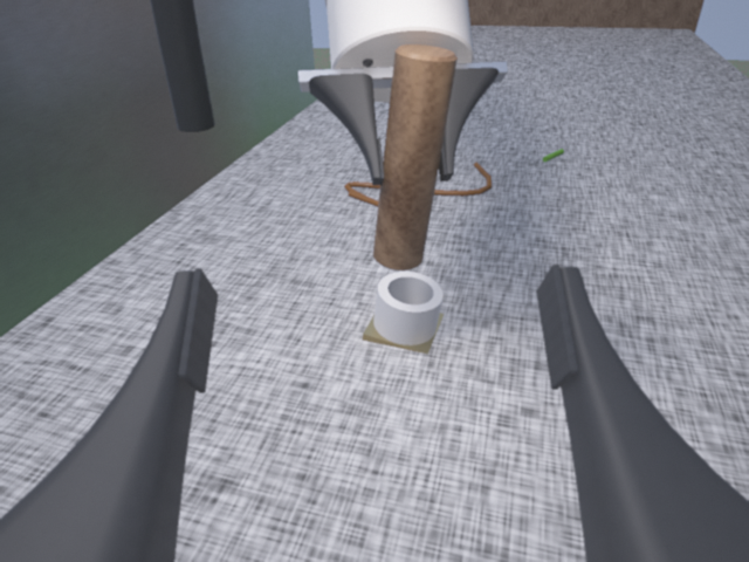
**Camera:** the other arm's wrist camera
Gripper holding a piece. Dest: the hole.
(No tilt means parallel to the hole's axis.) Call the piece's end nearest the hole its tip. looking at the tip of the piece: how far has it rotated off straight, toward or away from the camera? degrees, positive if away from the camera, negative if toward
-2°
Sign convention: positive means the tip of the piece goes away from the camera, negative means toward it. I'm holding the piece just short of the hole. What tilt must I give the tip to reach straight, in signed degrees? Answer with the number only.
2
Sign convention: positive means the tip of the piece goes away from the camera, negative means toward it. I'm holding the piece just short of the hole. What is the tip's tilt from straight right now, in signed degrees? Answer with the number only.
-2
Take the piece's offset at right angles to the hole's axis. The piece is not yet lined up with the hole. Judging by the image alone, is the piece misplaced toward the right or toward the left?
Toward the left
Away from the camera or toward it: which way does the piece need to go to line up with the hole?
away
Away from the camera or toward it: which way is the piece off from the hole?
toward
